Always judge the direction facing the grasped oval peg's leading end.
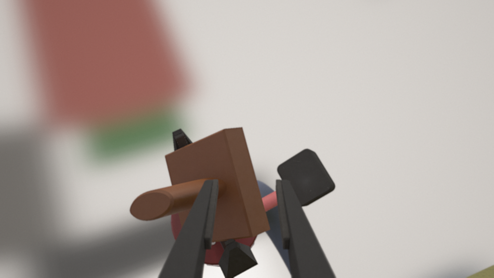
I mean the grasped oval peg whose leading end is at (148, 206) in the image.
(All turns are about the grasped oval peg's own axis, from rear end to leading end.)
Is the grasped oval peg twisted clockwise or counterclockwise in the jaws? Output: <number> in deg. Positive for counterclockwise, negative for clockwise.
-17
